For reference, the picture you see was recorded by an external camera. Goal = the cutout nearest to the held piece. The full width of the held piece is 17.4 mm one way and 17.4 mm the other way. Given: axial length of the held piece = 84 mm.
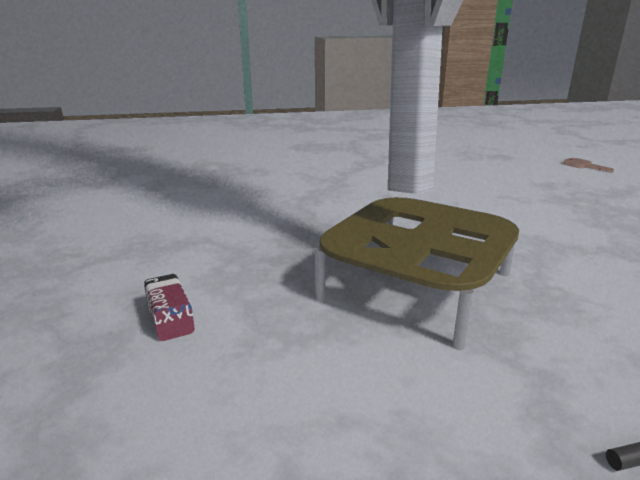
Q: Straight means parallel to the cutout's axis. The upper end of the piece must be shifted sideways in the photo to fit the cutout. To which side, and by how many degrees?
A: Right, 2°

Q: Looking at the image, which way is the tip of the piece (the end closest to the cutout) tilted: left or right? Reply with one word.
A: right

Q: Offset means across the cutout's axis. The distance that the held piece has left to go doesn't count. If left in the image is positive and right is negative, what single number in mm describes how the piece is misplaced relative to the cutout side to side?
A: -2.1 mm

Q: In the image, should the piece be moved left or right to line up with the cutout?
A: Left

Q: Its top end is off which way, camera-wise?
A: Away from the camera.

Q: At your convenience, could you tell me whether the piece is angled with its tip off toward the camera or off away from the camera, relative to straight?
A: Toward

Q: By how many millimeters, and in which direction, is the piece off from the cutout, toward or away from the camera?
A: 4.2 mm toward the camera
